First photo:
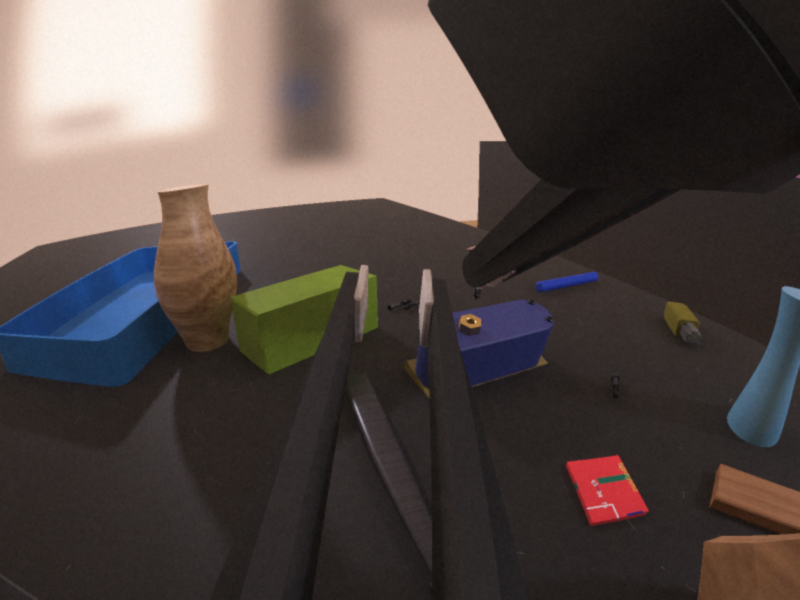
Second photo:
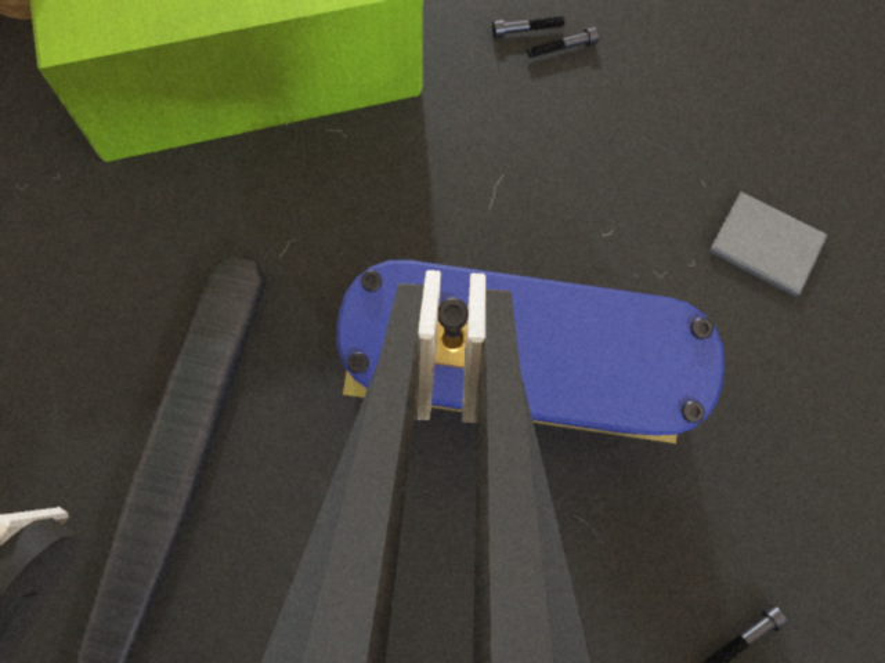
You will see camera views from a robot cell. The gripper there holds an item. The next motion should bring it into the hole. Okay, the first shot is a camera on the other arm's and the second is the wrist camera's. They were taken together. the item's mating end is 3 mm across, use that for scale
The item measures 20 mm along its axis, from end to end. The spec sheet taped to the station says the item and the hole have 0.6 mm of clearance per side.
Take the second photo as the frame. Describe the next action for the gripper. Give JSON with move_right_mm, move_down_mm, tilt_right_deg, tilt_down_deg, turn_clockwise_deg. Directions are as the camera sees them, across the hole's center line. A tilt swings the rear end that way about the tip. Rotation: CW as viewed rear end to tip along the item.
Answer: {"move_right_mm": 0.2, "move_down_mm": 0.0, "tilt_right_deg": 0, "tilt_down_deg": 0, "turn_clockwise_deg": 0}
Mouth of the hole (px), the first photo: (470, 321)
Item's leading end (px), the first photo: (476, 297)
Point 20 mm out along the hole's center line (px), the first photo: (479, 285)
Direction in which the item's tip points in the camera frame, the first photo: [-0.07, 0.83, 0.56]
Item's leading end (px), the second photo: (452, 329)
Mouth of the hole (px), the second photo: (452, 338)
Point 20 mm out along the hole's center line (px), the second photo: (454, 324)
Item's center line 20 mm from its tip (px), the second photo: (453, 313)
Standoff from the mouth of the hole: 13.5 mm
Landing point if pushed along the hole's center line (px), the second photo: (452, 338)
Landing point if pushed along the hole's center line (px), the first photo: (470, 321)
